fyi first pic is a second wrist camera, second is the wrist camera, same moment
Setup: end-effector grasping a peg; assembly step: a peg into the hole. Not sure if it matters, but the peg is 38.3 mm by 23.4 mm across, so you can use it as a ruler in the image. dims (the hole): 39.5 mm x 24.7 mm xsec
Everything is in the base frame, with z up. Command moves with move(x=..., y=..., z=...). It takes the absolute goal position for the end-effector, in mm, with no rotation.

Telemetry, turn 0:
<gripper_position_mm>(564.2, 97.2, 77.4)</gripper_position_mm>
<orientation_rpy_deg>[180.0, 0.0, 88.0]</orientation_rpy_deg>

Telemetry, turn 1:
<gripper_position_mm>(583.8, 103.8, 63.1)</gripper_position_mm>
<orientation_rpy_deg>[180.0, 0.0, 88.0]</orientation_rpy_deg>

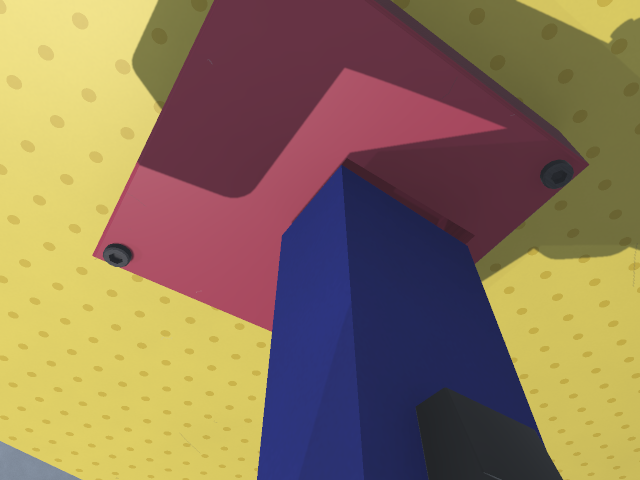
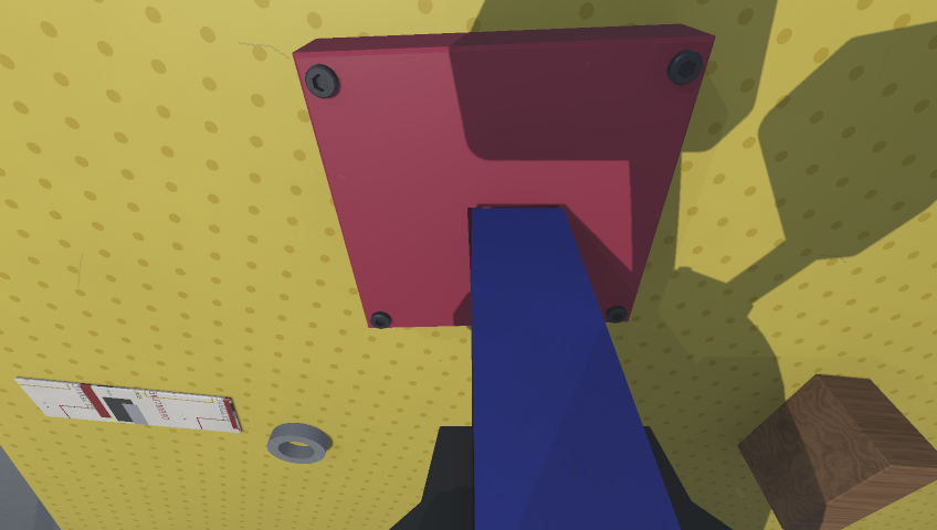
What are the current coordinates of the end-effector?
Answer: (583.8, 103.8, 63.1)
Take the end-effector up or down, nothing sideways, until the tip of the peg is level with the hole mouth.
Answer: move(x=583.8, y=103.8, z=58.3)
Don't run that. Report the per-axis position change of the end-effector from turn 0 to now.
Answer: (19.6, 6.6, -14.3)
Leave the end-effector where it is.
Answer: move(x=583.8, y=103.8, z=63.1)
